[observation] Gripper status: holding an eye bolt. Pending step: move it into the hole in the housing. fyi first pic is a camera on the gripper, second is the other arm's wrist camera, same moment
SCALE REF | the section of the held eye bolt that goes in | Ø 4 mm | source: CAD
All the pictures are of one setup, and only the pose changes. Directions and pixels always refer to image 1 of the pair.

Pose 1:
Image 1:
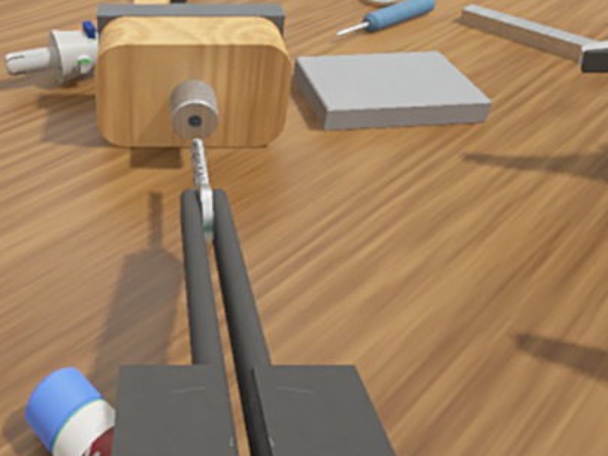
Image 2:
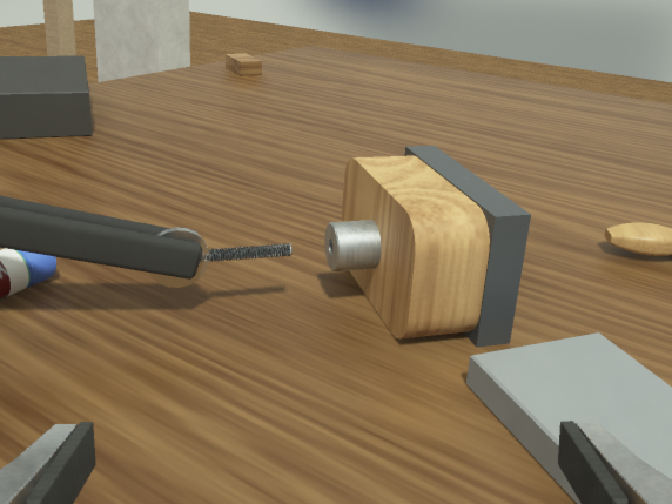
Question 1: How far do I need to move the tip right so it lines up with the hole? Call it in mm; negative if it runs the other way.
0.0

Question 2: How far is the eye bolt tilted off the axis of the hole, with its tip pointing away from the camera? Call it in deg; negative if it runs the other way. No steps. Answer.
0

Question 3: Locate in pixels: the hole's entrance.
[194, 121]

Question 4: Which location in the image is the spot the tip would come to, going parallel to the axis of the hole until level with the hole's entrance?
[194, 121]

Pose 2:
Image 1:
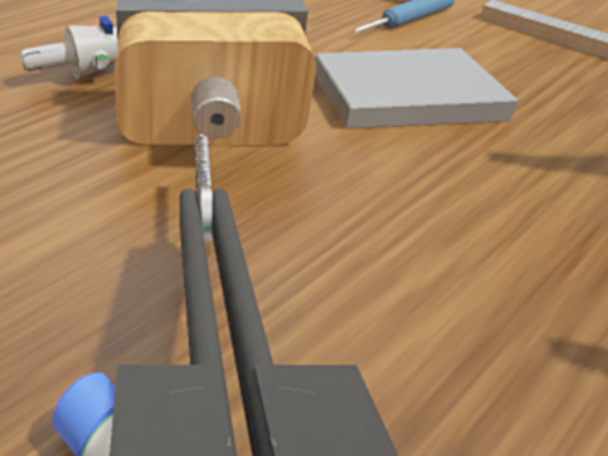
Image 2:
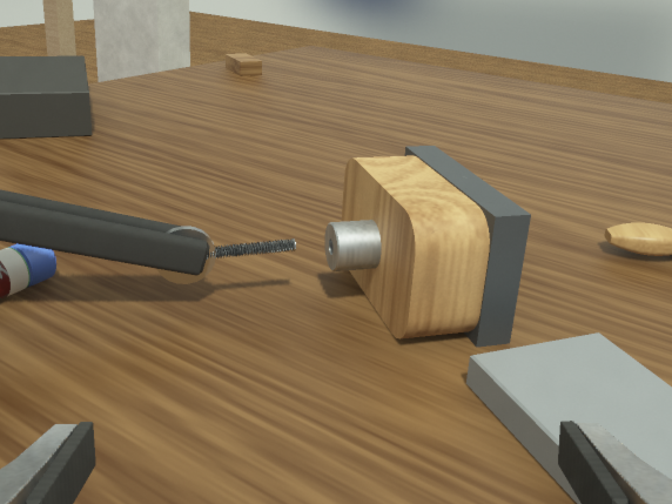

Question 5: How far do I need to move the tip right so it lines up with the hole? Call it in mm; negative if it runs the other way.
5.0

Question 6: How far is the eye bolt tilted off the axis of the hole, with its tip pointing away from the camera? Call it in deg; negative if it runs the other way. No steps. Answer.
-2

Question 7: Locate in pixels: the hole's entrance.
[217, 119]

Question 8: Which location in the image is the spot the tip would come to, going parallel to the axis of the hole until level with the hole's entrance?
[200, 121]

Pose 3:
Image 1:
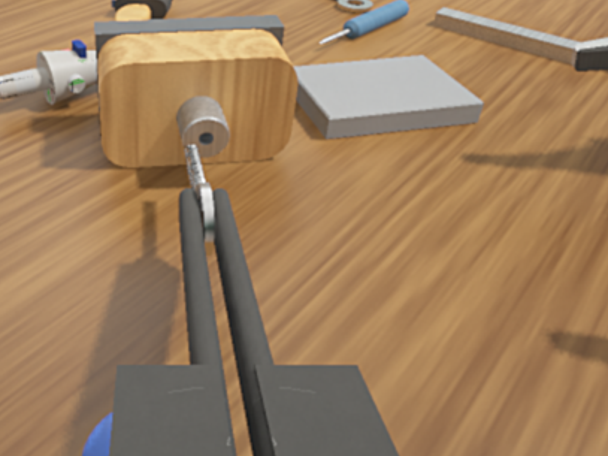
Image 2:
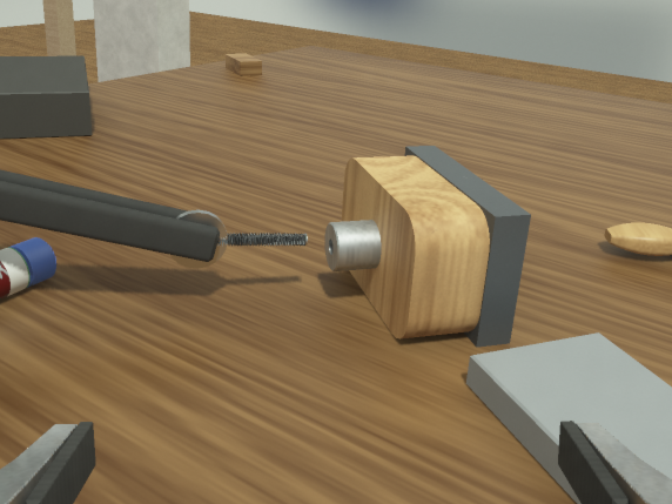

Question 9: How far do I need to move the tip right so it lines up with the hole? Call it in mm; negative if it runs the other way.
5.0

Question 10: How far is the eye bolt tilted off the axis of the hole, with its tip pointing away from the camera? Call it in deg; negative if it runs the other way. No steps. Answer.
4

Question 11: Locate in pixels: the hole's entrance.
[206, 138]

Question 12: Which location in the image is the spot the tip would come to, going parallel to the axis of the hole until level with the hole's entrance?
[188, 138]

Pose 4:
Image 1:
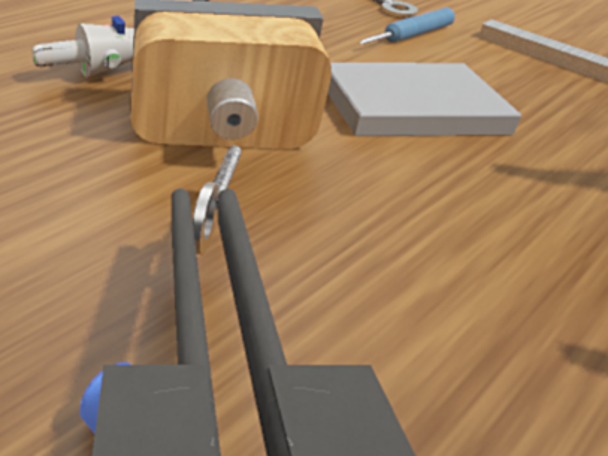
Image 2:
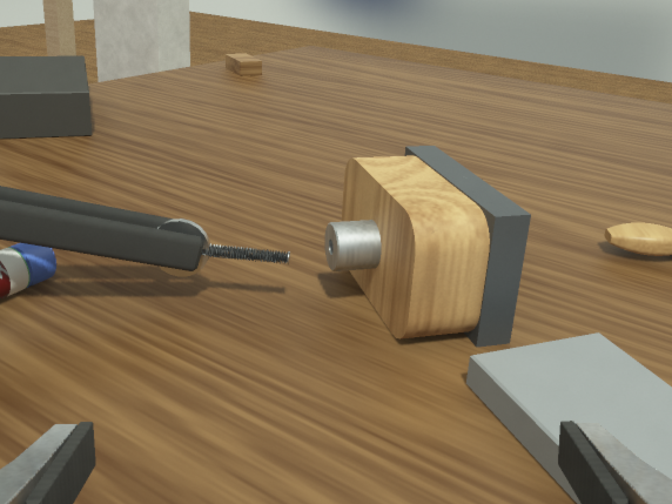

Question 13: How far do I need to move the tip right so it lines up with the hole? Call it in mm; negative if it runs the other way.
1.5

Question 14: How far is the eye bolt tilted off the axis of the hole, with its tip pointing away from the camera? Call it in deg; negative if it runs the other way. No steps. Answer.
7

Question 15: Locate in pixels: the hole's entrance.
[233, 120]

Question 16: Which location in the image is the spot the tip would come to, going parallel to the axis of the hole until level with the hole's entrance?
[230, 128]
